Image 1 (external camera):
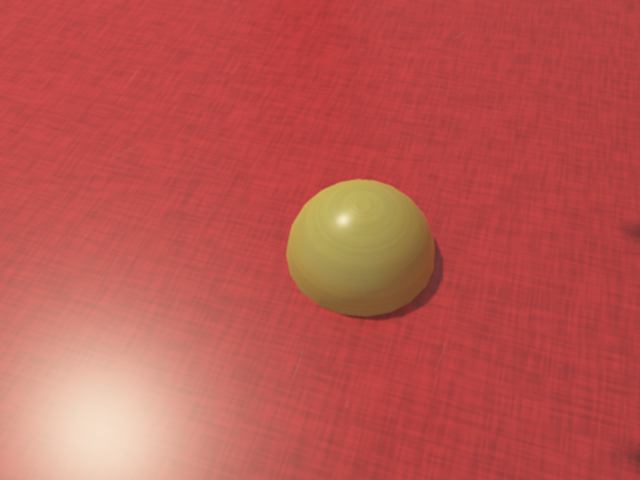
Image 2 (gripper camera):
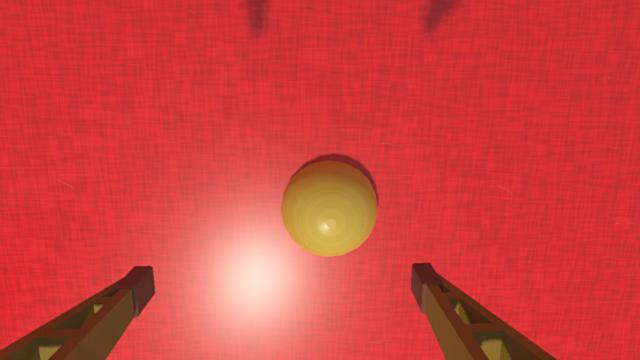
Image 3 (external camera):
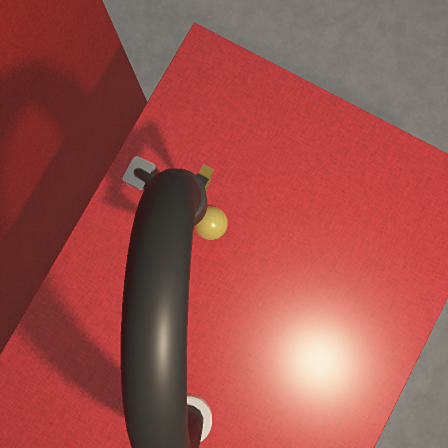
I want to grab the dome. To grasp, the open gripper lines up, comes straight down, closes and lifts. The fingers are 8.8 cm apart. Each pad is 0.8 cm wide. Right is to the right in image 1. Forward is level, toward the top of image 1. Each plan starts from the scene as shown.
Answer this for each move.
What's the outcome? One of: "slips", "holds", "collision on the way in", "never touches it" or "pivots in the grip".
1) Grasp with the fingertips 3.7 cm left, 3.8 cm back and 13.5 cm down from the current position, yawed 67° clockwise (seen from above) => slips
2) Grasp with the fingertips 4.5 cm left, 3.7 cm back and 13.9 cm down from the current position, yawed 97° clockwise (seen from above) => slips
